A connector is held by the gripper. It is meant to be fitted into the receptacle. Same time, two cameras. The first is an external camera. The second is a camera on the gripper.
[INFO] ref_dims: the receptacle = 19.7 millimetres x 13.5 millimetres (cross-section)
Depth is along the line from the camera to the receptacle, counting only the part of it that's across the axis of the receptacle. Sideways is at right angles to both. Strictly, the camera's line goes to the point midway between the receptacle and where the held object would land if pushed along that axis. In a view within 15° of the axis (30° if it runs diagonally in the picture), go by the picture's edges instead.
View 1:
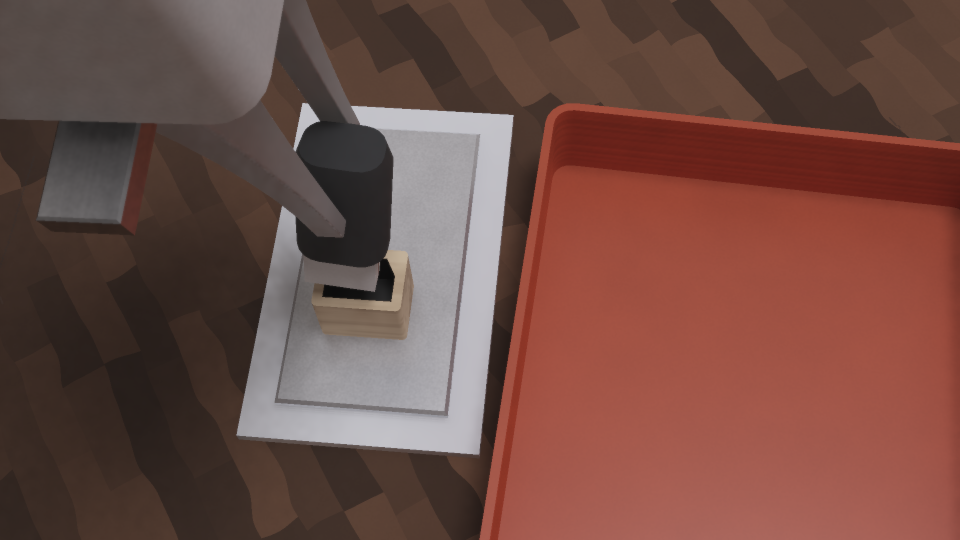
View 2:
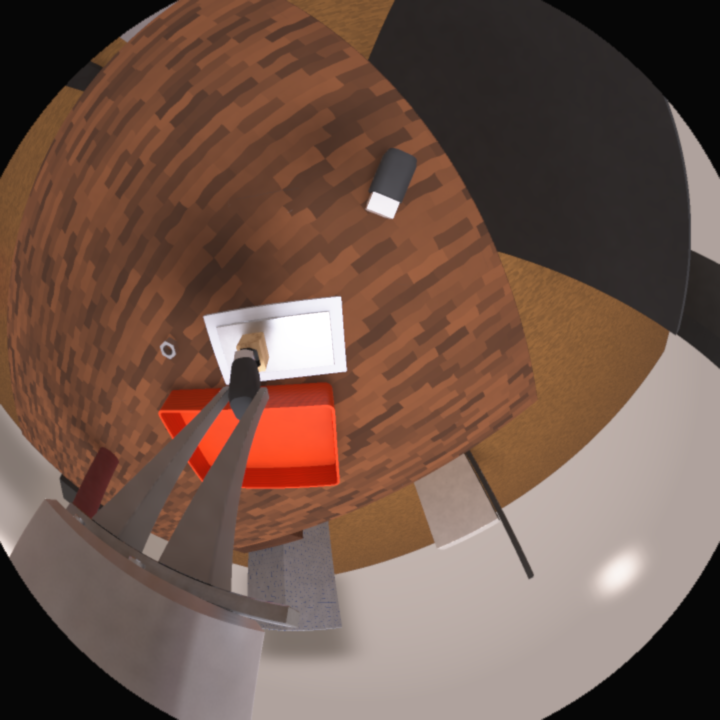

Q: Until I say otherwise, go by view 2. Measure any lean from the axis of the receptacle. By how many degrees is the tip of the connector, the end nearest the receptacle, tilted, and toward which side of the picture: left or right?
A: 12° to the left

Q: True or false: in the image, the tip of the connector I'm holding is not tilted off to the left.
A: False

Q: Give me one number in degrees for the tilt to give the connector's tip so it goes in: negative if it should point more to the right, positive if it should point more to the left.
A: -12°

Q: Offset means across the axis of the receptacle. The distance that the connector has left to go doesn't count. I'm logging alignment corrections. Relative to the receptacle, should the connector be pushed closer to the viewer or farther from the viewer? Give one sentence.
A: It should be pushed farther from the viewer.

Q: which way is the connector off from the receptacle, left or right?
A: left
